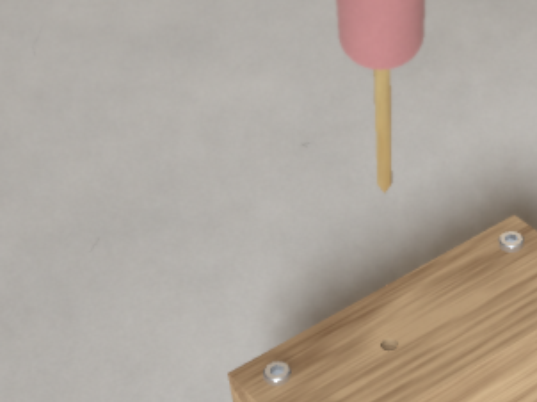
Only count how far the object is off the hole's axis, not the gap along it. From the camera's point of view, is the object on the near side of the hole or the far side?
The near side.
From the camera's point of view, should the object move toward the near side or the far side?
Toward the far side.
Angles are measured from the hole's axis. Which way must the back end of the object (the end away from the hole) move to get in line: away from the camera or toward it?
Away from the camera
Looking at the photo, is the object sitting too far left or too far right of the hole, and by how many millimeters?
Too far right, 1.0 mm
